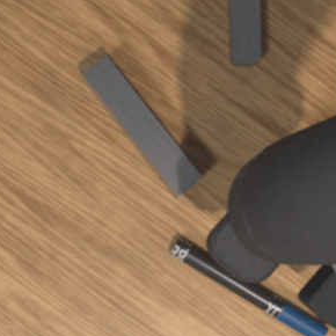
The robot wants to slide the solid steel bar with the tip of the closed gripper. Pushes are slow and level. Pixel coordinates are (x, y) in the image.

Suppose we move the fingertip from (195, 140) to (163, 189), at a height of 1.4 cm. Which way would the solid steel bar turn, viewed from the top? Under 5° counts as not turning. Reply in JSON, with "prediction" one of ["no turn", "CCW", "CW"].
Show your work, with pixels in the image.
In the image, it goes mostly down.
The center of mass is at (141, 127).
The push's line passes right of the center of mass.
Pushing down, right of the center of mass, turns it clockwise.
Answer: {"prediction": "CW"}
